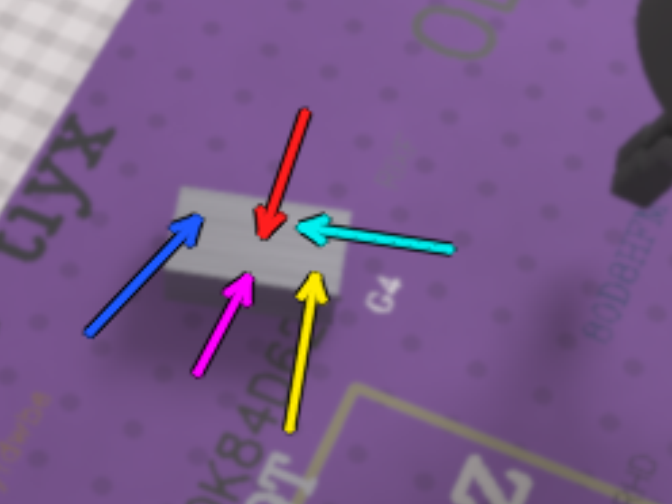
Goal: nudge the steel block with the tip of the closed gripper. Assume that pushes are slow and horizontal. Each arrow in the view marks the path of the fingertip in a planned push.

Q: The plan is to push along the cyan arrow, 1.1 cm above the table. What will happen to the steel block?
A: It slides, and turns counterclockwise by about 10° (seen from above).

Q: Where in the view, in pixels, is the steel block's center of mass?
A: [256, 255]

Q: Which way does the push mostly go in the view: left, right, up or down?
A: left

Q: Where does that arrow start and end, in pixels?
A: From [450, 249] to [302, 227]
